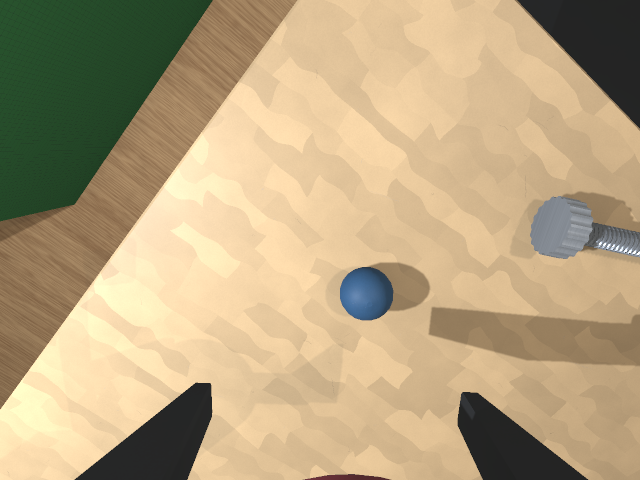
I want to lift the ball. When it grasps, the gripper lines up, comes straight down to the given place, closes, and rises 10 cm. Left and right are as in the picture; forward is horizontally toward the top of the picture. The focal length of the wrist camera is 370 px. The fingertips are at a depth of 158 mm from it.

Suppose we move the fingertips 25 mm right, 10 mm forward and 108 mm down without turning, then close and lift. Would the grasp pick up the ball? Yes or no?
Yes

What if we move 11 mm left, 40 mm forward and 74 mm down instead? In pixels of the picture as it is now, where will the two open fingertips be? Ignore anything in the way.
(224, 258) and (402, 265)

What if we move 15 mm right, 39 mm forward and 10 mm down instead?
(247, 304) and (495, 312)

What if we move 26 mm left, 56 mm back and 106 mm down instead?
(223, 370) and (366, 375)

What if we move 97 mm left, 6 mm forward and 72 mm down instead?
(86, 312) and (259, 318)

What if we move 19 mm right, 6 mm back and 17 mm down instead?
(262, 386) and (485, 394)

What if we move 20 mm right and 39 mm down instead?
(271, 350) and (471, 357)

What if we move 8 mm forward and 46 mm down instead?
(235, 329) and (429, 336)
